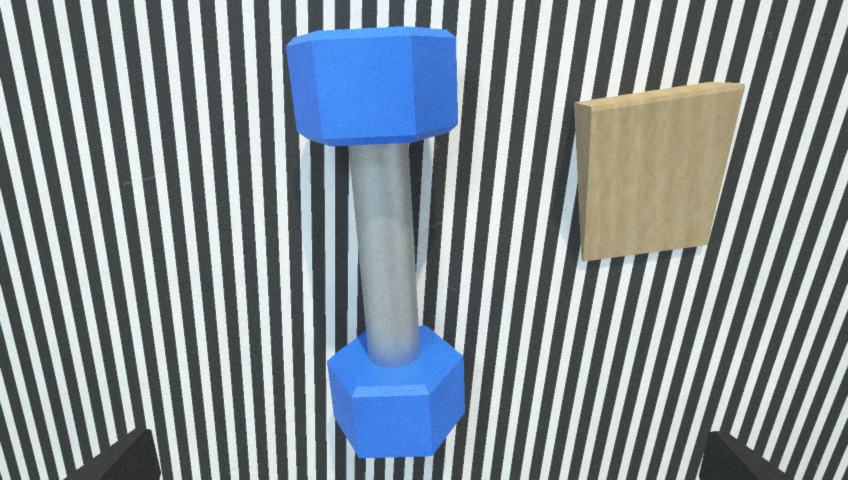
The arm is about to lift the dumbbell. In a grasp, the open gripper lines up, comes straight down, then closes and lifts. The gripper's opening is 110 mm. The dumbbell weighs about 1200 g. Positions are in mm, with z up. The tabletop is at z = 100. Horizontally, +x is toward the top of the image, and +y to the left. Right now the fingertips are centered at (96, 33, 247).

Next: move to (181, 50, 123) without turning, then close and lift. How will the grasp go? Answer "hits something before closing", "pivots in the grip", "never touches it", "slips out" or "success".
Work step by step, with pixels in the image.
Open fingertips: (239, 32) and (528, 31)
Their height above the table: 23 mm
Way in: clear.
The fingers overlap it by 32 mm from their tips.
Width at the pads: 63 mm
Once gripped, the pads press on it head-on.
Weight: about 1200 g
Center of mass: (386, 252), 86 mm horizontally from the middle of where it's gripped
That's more twist than the pads can resist.
Answer: pivots in the grip
